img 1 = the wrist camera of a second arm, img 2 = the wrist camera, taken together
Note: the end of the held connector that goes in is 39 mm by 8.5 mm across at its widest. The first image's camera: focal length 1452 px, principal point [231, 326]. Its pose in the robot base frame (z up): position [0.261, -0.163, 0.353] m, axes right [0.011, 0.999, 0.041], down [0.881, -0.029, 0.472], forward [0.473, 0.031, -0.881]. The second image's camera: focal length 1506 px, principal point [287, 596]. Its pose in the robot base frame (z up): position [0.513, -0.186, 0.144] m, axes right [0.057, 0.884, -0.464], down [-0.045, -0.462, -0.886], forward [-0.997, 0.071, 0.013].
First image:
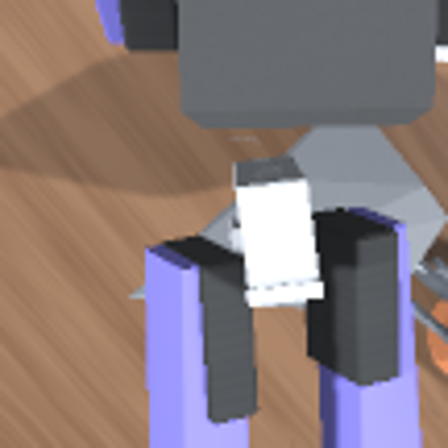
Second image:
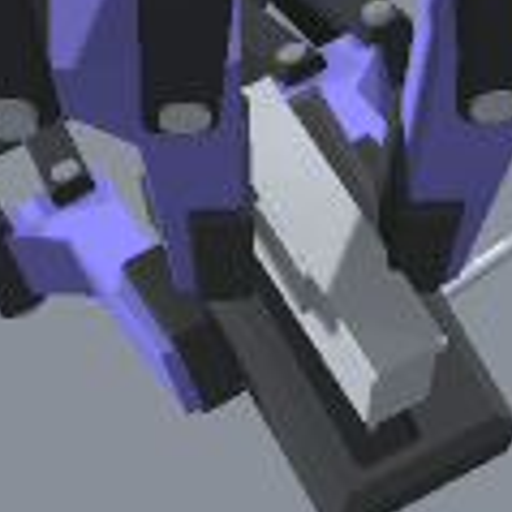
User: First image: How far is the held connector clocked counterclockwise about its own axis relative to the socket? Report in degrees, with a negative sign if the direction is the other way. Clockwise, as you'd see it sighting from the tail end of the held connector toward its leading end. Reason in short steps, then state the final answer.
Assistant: Across its leading end, its midline runs from [234, 173] to [299, 164]
Matched to the socket, that would run from [234, 173] to [299, 164]
So it's rolled about 0°
Answer: 0
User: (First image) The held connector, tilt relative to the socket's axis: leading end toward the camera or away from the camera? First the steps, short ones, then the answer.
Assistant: Leading end at [266, 169]
10 mm back along its center line: [276, 245]
If it were straight, that would be at [267, 242]
The difference has a component of 4.0 px toward the camera
At about 2.33 px/mm, that's 4.0 / 2.33 = 1.7 mm
Its tail end leans asin(1.7 / 10) = 10° that way, so its leading end points away from the camera
Answer: Away
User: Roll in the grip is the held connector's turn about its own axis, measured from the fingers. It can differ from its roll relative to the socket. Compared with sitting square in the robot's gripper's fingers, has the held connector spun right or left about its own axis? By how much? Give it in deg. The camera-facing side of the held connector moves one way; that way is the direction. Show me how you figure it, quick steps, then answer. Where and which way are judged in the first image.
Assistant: Across its leading end, its midline runs from [234, 173] to [299, 164]
Square in the fingers, that would run from [237, 174] to [295, 164]
So it's rolled about 26° left
Answer: Left, 26°
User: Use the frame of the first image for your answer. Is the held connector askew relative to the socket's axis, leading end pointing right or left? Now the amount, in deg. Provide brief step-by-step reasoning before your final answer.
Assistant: Leading end at [266, 169]
10 mm back along its center line: [276, 245]
If it were straight, that would be at [267, 242]
The difference has a component of 9.1 px right
At about 7.6 px/mm, that's 9.1 / 7.6 = 1.2 mm
Its tail end leans asin(1.2 / 10) = 7° that way, so its leading end points left
Answer: Left, 7°
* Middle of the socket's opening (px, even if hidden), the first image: [265, 77]
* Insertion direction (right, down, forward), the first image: [-0.02, -0.93, -0.36]
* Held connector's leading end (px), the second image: [317, 288]
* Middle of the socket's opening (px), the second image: [316, 323]
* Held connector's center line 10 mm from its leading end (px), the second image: [319, 241]
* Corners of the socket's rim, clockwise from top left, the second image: [211, 213], [273, 180], [423, 437], [360, 471]
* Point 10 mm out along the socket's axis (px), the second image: [317, 296]
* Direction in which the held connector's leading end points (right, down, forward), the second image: [-0.01, 0.36, 0.93]
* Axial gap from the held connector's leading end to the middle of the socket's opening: 11.9 mm
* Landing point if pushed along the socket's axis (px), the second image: [315, 321]
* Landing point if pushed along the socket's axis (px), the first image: [265, 78]
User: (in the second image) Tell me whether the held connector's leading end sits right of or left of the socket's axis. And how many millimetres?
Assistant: Left, 0.1 mm
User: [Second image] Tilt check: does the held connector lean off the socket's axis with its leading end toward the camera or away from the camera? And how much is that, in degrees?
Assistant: Toward, 12°
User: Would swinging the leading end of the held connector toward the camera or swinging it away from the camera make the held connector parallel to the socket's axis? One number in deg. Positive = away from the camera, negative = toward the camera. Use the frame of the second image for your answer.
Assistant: 12
